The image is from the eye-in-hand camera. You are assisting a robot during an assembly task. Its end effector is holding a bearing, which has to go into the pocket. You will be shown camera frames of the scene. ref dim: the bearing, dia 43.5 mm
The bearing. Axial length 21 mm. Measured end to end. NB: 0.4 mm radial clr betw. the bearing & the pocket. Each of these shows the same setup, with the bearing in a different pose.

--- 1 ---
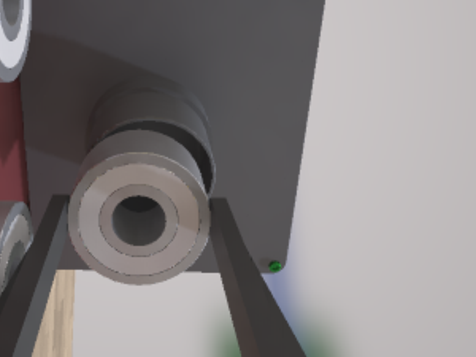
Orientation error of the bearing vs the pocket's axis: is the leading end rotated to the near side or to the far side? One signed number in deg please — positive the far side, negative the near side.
9

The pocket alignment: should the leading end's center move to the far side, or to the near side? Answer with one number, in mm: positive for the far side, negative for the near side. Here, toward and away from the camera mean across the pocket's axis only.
-2

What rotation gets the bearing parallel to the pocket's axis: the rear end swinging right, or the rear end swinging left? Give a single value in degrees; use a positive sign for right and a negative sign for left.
0

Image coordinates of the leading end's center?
[139, 190]

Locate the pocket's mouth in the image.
[149, 177]

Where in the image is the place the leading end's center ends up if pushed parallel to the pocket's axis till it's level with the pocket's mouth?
[139, 181]

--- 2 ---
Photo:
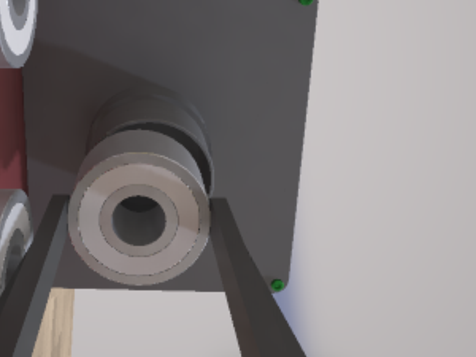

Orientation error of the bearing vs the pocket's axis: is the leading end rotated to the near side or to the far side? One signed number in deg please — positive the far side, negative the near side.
4

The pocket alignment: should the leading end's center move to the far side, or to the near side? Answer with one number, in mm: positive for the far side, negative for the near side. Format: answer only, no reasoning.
0

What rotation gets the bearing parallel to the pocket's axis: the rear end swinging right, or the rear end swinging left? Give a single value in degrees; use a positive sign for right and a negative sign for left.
0

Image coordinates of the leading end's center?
[139, 190]

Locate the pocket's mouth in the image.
[148, 180]

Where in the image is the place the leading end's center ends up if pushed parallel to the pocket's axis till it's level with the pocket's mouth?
[139, 180]

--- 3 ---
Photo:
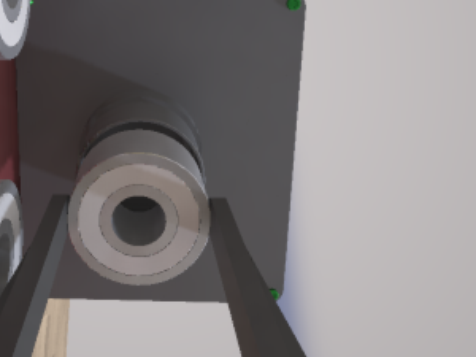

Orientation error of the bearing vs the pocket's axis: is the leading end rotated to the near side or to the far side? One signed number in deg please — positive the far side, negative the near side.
0

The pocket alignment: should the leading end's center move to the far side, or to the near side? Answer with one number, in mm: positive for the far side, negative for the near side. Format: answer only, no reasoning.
0

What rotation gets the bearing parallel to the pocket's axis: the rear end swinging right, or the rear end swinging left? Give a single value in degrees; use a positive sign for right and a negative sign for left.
0

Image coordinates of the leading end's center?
[139, 189]

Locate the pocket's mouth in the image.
[140, 180]

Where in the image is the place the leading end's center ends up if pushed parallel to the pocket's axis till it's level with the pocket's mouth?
[139, 180]

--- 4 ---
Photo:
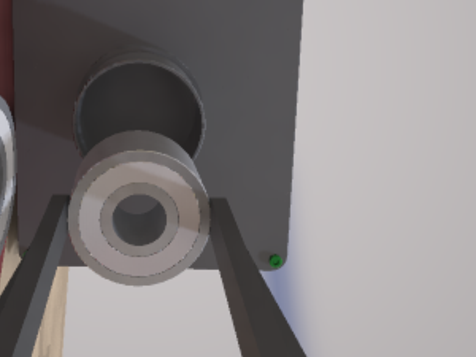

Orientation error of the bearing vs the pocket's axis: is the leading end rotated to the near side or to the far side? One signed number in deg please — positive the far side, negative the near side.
0

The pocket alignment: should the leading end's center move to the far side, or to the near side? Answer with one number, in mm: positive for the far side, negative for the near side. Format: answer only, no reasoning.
-22

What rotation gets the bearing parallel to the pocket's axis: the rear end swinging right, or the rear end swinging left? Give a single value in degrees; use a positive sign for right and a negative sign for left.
-2

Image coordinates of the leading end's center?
[137, 191]

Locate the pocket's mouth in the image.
[138, 125]

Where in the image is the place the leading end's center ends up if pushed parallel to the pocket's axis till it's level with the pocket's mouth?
[137, 185]

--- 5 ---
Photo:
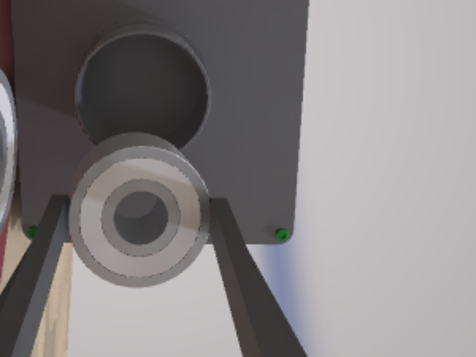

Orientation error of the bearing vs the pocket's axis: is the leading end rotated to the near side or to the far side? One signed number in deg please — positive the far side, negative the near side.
7

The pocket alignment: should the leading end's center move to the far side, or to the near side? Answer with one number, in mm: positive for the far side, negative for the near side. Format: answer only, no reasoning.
-33

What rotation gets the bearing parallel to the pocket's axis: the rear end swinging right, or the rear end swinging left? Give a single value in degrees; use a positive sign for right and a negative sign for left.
-7

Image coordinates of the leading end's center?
[133, 194]

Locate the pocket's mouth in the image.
[142, 98]

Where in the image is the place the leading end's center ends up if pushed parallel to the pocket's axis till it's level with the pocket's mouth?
[134, 189]

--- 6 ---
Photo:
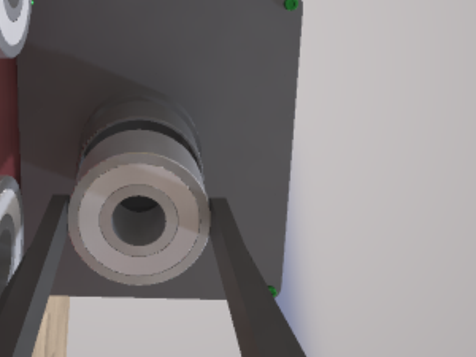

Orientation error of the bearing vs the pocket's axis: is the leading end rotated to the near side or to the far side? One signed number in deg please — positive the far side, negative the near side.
0

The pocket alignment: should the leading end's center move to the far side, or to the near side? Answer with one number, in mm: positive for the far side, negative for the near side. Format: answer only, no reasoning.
0

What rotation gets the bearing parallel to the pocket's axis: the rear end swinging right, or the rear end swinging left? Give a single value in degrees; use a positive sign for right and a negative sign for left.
0

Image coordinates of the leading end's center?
[139, 190]

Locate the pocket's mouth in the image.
[139, 178]

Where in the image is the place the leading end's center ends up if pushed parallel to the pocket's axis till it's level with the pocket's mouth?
[139, 178]

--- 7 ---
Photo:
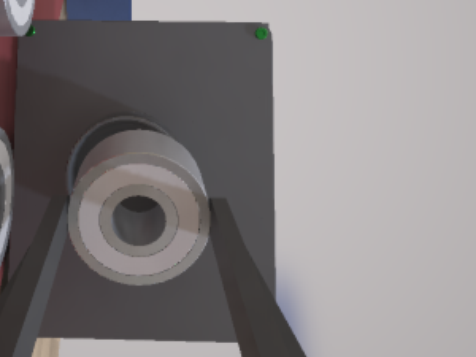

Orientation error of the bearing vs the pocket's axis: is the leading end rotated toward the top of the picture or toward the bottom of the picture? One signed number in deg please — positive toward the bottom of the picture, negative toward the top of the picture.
-16

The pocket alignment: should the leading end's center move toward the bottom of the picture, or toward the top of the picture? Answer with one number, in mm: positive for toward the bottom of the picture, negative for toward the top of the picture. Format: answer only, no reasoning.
-2

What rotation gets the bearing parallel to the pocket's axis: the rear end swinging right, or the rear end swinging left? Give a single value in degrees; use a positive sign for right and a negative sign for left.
0

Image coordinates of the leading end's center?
[139, 190]

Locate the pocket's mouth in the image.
[125, 178]

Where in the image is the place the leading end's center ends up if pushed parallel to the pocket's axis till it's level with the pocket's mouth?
[139, 182]

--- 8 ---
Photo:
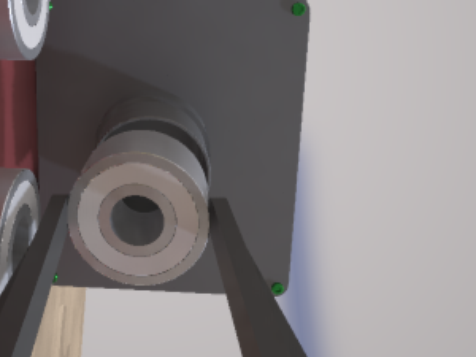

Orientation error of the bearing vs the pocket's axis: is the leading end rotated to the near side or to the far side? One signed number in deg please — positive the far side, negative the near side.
0

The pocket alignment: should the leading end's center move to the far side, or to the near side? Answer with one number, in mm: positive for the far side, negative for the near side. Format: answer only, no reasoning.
2

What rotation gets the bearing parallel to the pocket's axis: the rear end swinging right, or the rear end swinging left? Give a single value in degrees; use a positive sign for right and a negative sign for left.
3

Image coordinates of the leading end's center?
[143, 190]

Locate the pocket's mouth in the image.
[149, 174]

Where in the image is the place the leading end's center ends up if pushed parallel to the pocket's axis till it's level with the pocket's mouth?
[145, 168]
